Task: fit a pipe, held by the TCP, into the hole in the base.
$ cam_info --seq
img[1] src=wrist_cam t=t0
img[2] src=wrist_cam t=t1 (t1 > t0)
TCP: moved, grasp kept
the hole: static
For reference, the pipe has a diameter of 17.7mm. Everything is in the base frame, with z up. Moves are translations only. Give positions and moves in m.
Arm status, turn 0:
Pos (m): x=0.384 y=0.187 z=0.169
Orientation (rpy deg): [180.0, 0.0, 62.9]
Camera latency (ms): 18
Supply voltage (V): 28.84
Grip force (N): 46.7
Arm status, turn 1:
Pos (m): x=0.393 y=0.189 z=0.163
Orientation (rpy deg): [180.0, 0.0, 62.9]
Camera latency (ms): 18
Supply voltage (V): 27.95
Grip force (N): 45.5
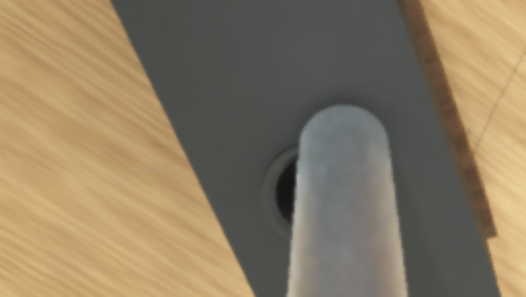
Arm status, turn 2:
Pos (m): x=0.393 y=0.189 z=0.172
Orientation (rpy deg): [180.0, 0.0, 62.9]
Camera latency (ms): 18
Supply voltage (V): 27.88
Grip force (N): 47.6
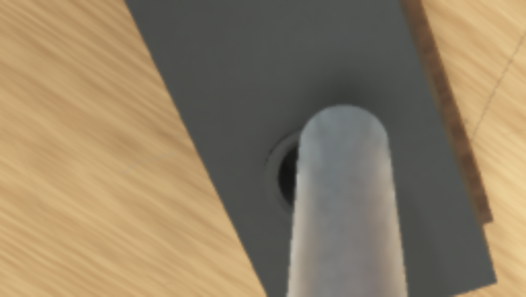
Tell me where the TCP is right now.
x=0.393 y=0.189 z=0.172
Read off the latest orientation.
[180.0, 0.0, 62.9]
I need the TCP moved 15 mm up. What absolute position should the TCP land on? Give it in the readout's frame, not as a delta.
x=0.393 y=0.189 z=0.187
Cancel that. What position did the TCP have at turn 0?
x=0.384 y=0.187 z=0.169
